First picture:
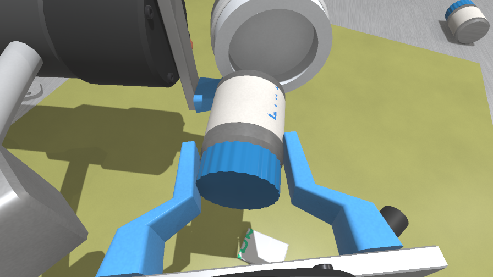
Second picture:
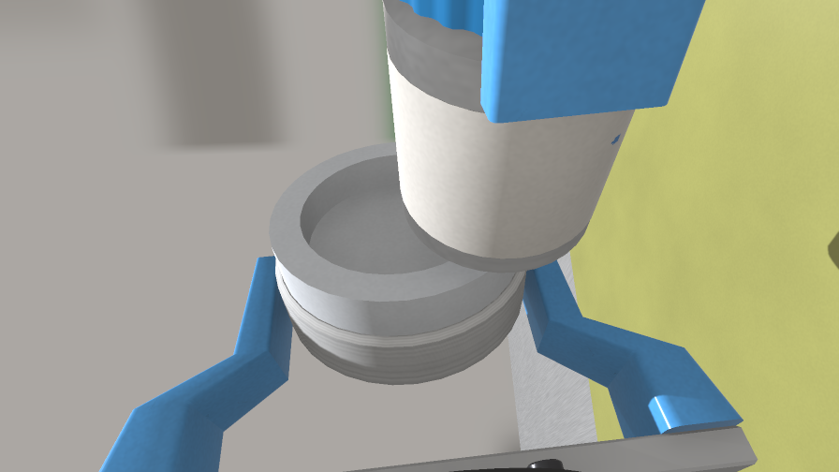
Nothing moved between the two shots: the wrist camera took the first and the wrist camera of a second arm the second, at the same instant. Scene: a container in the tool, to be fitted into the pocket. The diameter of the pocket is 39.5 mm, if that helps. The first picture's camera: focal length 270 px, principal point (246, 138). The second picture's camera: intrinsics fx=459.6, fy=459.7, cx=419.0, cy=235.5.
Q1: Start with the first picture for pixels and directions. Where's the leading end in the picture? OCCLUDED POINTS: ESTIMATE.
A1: (250, 94)
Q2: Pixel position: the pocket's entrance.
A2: (273, 53)
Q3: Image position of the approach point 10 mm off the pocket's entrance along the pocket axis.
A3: (276, 67)
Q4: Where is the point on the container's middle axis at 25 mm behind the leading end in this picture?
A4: (245, 136)
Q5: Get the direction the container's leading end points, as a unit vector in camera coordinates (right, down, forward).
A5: [0.11, -0.80, 0.59]
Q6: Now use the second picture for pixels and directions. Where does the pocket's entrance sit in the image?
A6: (396, 205)
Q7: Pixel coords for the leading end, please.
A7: (493, 202)
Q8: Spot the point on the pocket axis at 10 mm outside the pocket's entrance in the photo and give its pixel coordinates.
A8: (392, 163)
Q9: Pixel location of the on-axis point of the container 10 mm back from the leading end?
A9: (499, 161)
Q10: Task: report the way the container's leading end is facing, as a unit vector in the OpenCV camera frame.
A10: [0.03, 0.61, 0.79]
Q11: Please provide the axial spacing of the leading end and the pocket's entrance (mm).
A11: 6.6 mm
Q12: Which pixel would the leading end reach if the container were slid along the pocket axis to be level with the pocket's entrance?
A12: (492, 230)
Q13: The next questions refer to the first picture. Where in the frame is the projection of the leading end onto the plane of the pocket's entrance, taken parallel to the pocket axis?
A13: (249, 85)
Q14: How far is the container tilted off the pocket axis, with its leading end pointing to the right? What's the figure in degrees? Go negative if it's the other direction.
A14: 11
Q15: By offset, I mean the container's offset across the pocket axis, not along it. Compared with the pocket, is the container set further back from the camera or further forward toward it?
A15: Further back
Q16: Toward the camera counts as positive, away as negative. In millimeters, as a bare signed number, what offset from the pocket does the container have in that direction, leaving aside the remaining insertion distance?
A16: -15.5
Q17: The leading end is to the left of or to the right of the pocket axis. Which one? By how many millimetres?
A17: left, 13.5 mm
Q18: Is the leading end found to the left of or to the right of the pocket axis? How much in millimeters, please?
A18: left, 13.5 mm
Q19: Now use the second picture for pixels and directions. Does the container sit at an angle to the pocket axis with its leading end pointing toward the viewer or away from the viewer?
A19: away
